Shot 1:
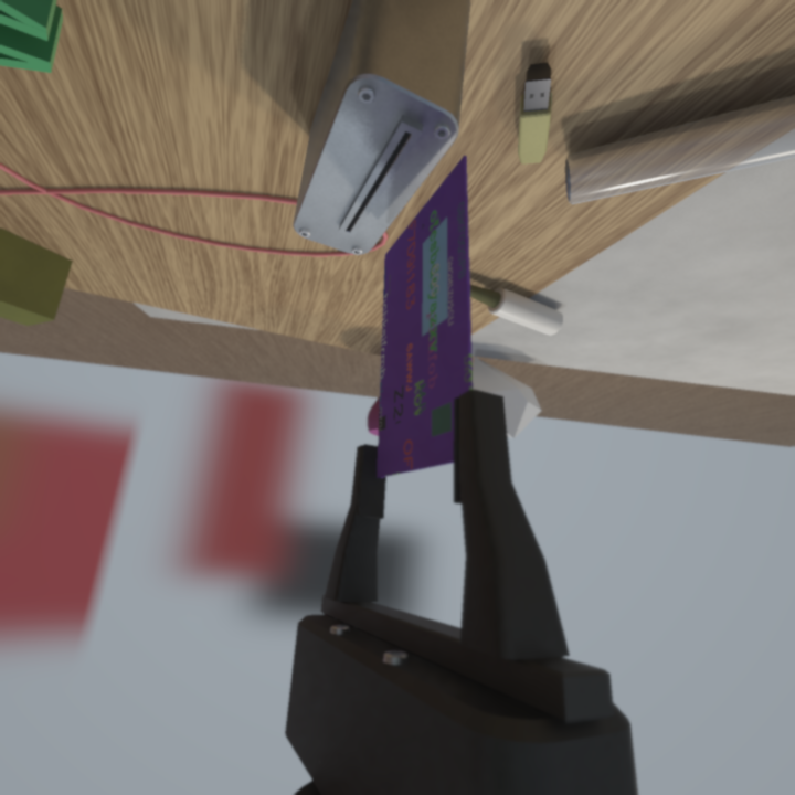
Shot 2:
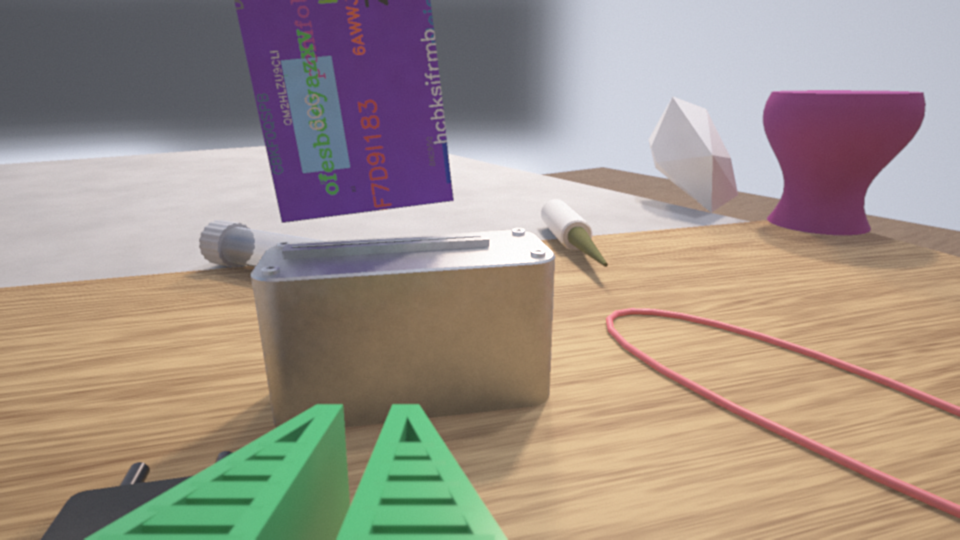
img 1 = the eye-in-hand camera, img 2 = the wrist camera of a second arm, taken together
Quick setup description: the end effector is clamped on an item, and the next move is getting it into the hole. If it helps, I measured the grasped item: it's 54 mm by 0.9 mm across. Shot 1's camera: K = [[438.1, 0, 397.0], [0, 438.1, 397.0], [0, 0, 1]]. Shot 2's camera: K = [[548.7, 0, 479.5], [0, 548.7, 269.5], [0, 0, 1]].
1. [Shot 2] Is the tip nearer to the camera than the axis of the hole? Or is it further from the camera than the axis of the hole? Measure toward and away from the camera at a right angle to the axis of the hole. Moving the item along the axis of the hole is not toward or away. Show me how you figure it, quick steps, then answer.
Shot 2: tip at (369,211), hole at (388,241)
Shot 1: tip at (419,212), hole at (373,190)
Let g be the gap along the axis, d the offset away from shot 2's camera, and s the offset to the right in shot 2
s ≈ -5.1 mm
In shot 2 it looks 9.7 mm out along the axis: 0.96 g + 0.28 d = 9.7
In shot 1 it looks 16.3 mm across the axis (right is positive): 0.96 d - 0.26 s = 16.3
Solving: g = 5.6 mm, d = 15.6 mm
Answer: Further
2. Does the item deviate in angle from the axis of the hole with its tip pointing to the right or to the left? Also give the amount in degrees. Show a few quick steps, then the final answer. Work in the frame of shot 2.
Tip at (369,211)
50 mm back along its center line: (341,42)
If it were straight, that would be at (356,40)
The difference has a component of 15.2 px to the left
At about 3.56 px/mm, that's 15.2 / 3.56 = 4.3 mm
Its back end leans asin(4.3 / 50) = 5° that way, so its tip points to the right
Answer: Right, 5°
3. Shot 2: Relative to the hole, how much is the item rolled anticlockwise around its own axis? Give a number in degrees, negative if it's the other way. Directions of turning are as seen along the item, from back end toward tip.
-1
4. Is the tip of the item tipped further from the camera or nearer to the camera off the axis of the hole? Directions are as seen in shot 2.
Nearer
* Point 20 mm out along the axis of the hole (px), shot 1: (365,243)
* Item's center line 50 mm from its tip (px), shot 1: (417,351)
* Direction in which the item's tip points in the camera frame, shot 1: [0.02, -0.96, 0.28]
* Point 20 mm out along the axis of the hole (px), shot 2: (384,173)
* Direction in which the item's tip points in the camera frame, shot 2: [0.10, 0.95, 0.29]
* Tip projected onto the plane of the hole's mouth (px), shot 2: (370,229)
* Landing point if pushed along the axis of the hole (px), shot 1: (420,198)
